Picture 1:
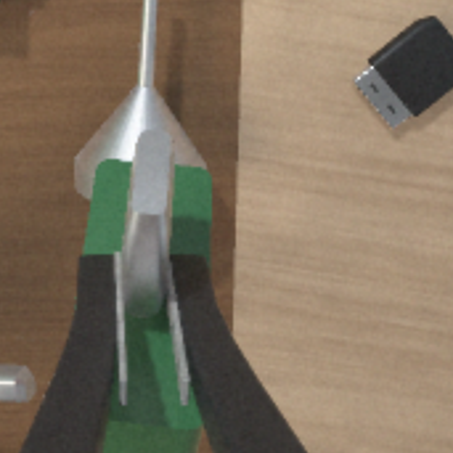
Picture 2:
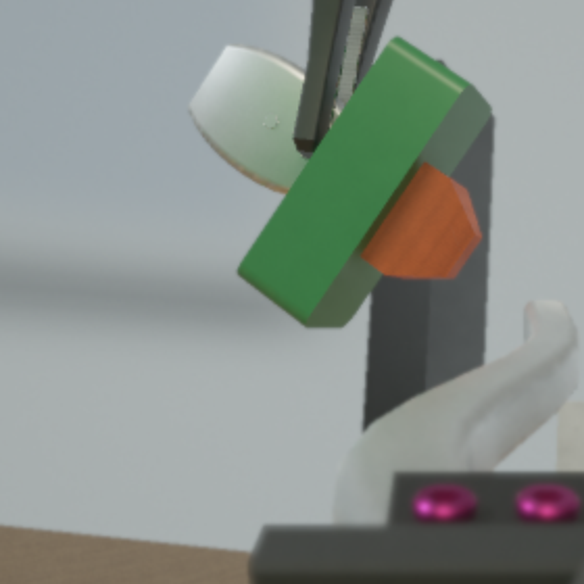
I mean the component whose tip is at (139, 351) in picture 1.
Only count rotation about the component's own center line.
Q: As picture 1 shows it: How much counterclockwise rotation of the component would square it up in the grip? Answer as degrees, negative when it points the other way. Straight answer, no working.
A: +7
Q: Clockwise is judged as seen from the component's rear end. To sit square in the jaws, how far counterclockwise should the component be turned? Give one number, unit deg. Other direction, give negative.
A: +7
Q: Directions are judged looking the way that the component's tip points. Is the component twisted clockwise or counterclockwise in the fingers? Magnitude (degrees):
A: Clockwise, 7°
